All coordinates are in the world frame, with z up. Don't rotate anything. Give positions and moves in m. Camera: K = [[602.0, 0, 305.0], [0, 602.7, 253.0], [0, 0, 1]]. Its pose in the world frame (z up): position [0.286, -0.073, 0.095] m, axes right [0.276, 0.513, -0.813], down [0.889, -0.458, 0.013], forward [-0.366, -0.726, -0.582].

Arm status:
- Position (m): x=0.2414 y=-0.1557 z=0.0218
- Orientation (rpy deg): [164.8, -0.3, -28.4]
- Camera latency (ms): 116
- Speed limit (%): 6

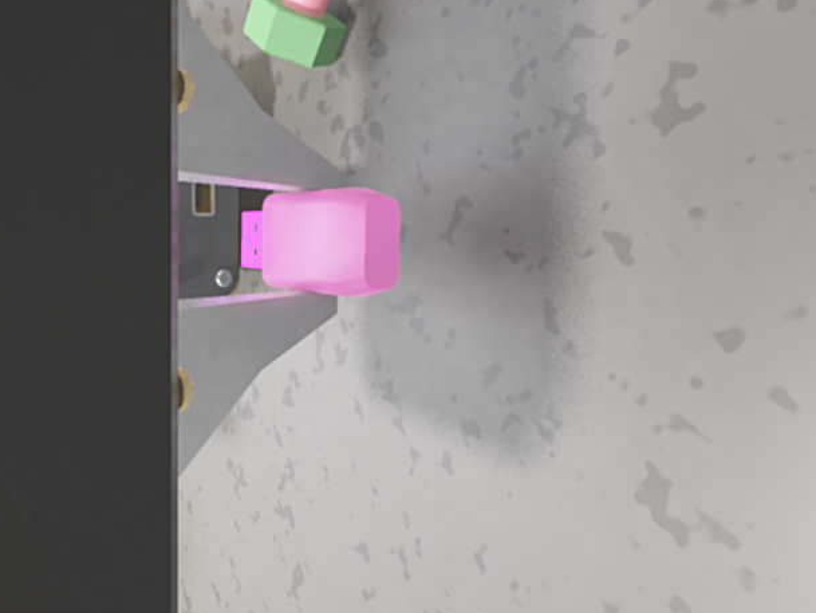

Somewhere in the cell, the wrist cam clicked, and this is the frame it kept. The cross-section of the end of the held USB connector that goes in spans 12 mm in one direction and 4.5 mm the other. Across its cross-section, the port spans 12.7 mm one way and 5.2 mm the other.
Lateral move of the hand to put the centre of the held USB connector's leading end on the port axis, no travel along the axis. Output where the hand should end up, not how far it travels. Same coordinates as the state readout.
x=0.2300 y=-0.1494 z=0.0193
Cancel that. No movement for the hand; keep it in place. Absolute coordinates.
x=0.2414 y=-0.1557 z=0.0218
